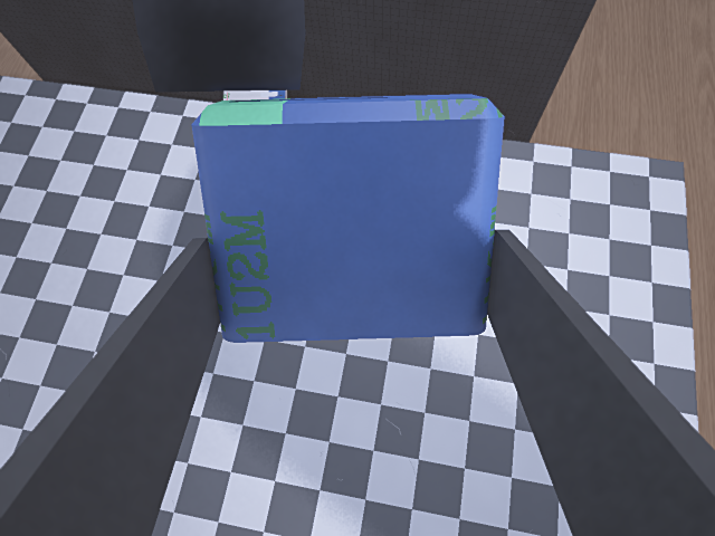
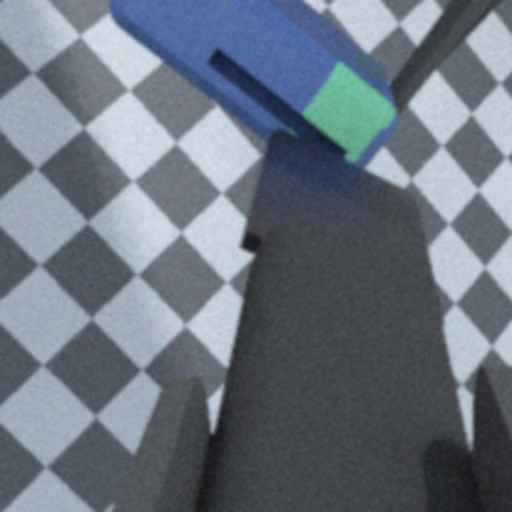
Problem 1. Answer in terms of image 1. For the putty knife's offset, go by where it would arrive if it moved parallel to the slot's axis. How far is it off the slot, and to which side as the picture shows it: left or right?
12.1 mm to the left
